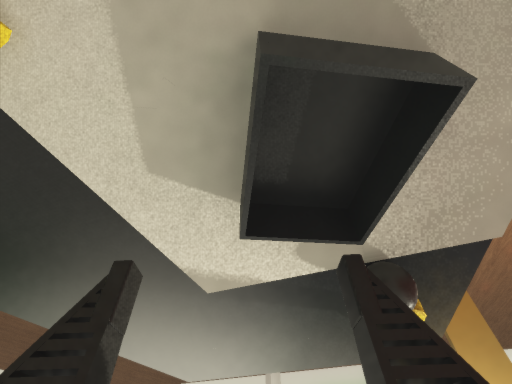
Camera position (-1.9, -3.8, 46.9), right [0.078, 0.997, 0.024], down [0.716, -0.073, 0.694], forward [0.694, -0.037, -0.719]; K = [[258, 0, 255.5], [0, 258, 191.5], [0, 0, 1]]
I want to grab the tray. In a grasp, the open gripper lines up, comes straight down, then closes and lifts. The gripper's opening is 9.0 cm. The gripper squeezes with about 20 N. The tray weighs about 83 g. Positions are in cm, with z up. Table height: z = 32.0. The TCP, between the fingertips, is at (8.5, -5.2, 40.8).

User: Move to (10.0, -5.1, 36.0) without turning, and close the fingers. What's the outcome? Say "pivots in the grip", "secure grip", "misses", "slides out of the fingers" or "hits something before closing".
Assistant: misses

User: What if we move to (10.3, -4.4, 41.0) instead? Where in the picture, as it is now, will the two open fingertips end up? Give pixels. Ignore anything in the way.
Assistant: (167, 290) and (350, 285)

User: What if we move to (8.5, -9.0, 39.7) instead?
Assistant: (69, 252) and (254, 247)

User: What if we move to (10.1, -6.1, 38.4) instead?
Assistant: (147, 245) and (308, 241)

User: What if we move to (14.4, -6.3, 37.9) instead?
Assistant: (169, 274) and (299, 271)

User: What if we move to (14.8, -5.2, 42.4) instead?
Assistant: (173, 350) and (330, 345)

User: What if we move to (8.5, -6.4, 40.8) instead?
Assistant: (113, 269) and (312, 264)

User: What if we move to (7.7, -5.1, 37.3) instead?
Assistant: (155, 201) and (325, 196)
